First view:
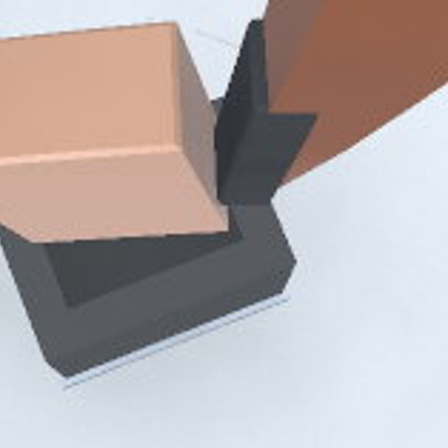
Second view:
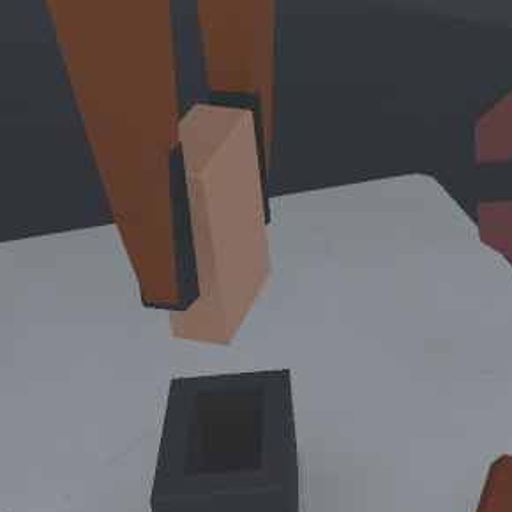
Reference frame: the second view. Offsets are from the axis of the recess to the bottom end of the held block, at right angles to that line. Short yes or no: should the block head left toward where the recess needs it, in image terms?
Yes
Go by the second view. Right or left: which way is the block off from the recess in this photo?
It's off to the right.
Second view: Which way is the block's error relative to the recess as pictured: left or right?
Right
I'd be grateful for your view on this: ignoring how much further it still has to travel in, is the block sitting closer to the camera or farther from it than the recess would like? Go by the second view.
closer
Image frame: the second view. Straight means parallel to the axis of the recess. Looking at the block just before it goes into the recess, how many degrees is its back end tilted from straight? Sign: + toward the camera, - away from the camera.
+7.9°
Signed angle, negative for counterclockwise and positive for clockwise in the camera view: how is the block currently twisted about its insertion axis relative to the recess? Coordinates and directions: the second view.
20.0°
